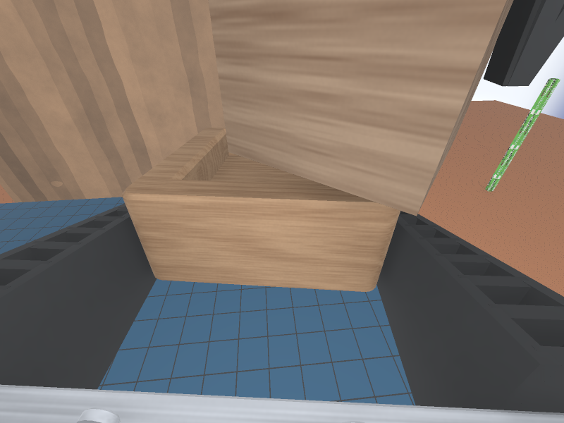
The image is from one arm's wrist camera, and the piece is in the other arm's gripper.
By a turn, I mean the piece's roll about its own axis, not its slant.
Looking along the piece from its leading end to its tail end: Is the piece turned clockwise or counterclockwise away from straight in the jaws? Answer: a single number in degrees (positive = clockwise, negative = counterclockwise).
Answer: -13.3

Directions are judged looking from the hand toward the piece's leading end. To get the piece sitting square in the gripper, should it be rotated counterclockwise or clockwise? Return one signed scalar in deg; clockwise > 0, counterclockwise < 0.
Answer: -13.3

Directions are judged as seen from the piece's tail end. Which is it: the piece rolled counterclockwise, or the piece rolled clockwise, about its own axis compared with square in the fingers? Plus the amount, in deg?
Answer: clockwise, 13.3°
